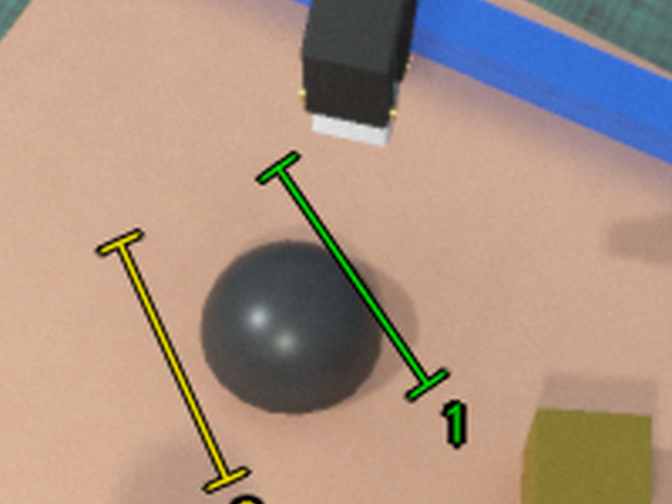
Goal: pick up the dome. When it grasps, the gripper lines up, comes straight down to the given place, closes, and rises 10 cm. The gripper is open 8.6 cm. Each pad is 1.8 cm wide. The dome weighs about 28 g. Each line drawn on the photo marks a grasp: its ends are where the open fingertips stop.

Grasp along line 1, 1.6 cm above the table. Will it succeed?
No
